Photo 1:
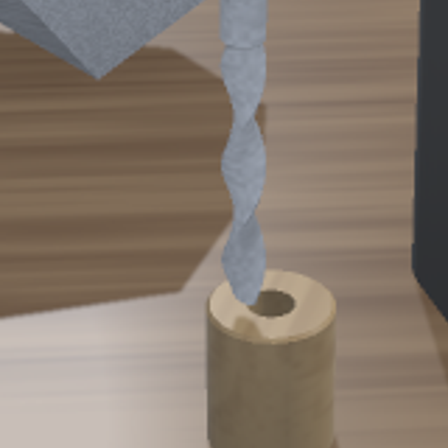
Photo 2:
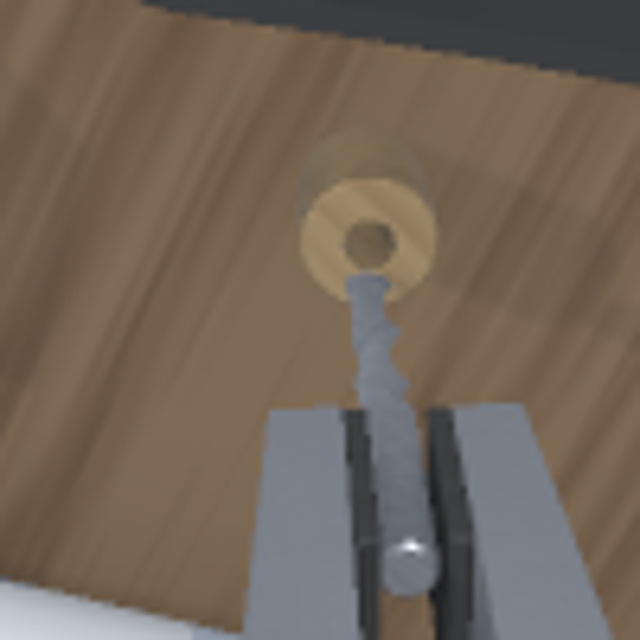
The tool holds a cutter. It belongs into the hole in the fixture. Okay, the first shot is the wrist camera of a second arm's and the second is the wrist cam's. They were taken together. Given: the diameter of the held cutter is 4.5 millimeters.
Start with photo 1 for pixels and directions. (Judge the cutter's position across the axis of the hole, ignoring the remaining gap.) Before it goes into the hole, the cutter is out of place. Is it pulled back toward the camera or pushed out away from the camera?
Pulled back
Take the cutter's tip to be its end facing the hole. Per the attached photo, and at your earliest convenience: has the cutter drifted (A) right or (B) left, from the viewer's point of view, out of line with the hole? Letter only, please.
B
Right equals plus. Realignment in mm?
3 mm
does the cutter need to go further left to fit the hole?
no
